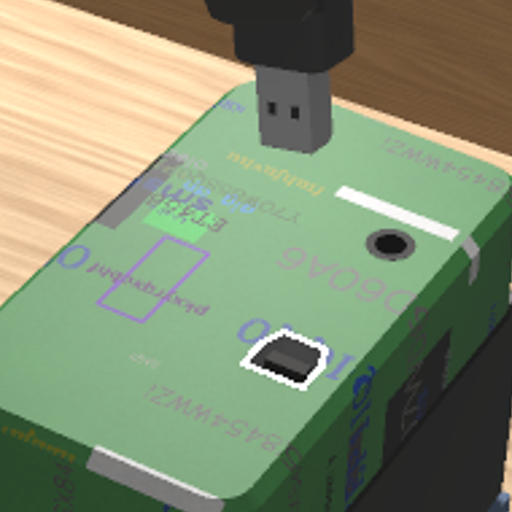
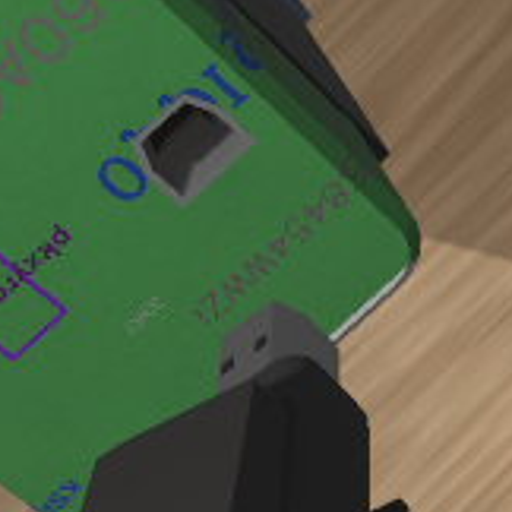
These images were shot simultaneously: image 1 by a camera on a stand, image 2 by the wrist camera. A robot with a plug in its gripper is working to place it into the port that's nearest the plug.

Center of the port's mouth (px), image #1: (288, 358)
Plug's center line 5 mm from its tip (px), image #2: (273, 378)
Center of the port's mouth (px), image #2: (188, 145)
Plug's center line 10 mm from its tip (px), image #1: (296, 70)
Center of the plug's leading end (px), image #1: (300, 141)
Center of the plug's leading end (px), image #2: (275, 344)
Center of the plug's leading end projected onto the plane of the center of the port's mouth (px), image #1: (287, 357)
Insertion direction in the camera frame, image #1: [-0.09, 0.79, 0.60]
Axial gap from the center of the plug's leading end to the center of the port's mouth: 38 mm
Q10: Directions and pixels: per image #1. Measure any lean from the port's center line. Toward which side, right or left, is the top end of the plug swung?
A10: left
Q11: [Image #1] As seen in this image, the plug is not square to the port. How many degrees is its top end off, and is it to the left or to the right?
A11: 6.7 degrees, to the left
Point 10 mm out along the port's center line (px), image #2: (208, 190)
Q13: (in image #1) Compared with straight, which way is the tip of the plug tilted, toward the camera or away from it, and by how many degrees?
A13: Toward the camera, 14.4°
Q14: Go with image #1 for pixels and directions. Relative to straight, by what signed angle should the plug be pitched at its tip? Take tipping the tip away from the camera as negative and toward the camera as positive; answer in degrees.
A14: -14.4°
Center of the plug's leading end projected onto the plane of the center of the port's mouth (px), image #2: (187, 147)
